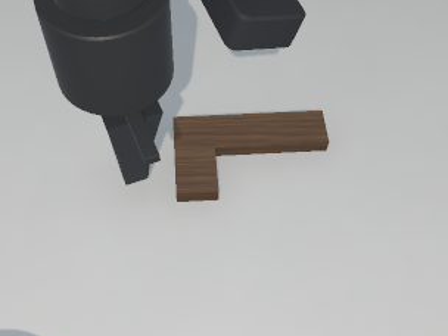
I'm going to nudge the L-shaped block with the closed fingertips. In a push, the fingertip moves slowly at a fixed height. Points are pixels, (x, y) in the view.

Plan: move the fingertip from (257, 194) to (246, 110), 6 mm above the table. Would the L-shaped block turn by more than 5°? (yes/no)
yes
